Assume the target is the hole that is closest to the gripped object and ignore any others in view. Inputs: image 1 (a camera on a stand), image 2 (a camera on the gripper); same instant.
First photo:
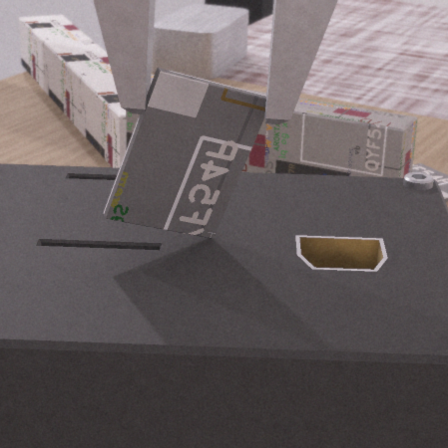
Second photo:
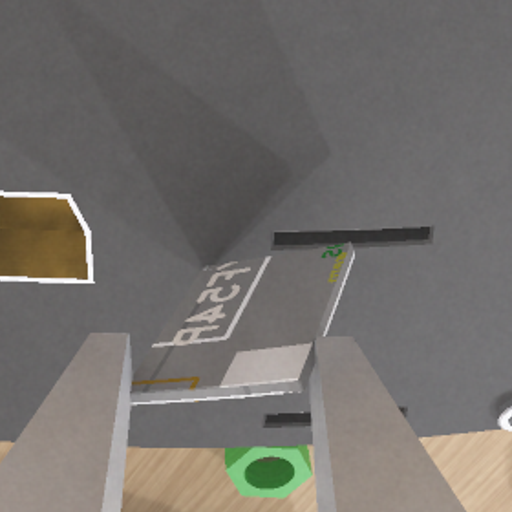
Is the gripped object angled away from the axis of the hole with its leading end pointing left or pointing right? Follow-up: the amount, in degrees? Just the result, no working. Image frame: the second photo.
right, 18.9°
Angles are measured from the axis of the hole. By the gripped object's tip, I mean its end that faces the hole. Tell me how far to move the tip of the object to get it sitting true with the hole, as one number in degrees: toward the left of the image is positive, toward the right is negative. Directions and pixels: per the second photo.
18.9°
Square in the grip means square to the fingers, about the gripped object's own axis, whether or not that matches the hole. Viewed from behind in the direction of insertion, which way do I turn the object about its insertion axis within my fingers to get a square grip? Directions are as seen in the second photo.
Clockwise
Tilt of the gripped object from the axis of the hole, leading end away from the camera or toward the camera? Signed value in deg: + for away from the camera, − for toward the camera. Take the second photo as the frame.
5.6
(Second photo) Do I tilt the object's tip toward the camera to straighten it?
Yes.
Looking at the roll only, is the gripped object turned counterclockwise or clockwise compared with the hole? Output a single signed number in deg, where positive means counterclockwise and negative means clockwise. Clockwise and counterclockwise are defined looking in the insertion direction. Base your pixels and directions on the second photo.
21.5
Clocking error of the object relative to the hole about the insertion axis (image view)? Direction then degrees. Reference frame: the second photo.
CCW 21.5 deg
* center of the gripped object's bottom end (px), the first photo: [159, 226]
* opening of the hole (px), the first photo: [99, 244]
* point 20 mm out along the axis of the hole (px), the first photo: [97, 150]
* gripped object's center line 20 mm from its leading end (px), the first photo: [193, 139]
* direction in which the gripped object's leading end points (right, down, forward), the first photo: [-0.36, 0.83, 0.43]
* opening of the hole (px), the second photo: [353, 238]
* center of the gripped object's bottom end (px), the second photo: [277, 260]
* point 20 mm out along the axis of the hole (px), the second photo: [376, 316]
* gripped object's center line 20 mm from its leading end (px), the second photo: [238, 338]
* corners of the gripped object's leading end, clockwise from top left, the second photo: [203, 266], [351, 241], [355, 253], [208, 277]
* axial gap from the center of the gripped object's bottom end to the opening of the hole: 3.9 mm
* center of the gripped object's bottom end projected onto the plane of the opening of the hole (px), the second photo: [275, 246]
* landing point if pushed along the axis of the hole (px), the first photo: [159, 244]
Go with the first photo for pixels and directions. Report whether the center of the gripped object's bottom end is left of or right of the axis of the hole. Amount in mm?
right, 12.0 mm
